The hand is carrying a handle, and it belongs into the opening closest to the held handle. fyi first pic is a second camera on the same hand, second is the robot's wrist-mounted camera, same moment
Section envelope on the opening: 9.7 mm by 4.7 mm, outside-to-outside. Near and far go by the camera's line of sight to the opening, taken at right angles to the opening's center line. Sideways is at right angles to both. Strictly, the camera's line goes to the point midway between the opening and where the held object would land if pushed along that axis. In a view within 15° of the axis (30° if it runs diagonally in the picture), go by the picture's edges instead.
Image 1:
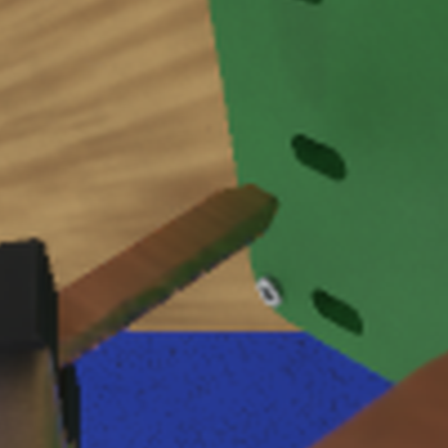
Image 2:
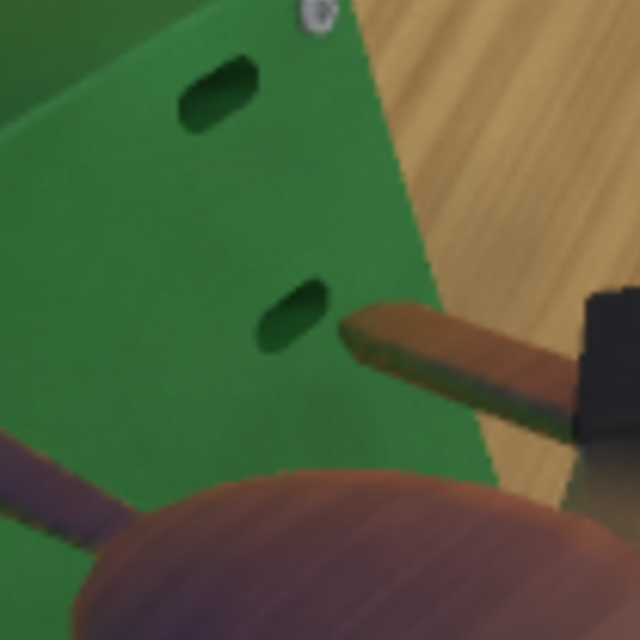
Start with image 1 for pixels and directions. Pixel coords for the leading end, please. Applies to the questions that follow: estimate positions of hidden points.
[263, 196]
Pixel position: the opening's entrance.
[318, 157]
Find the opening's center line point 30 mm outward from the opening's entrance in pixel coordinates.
[117, 273]
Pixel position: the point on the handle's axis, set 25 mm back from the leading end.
[102, 302]
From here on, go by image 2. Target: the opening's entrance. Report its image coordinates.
[293, 316]
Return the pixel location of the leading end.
[358, 321]
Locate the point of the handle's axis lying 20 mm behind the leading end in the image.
[517, 381]
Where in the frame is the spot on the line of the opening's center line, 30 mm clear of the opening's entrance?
[544, 392]
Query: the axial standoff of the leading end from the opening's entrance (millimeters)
8 mm
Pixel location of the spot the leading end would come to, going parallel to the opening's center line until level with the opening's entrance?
[293, 301]
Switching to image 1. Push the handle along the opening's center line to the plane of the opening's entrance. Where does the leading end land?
[316, 165]
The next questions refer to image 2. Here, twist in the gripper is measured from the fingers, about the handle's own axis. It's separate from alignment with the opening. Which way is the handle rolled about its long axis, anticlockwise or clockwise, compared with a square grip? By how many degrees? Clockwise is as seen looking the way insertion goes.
clockwise, 8 deg
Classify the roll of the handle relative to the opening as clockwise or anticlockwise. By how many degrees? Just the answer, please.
clockwise, 8 deg
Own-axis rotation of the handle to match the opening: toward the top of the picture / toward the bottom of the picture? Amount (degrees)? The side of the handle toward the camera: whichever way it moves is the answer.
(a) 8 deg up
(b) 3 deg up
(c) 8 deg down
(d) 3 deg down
c
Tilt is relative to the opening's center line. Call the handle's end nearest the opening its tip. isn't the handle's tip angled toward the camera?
no
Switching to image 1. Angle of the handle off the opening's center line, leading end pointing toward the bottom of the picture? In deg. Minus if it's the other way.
-3
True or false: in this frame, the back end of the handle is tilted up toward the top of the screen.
False
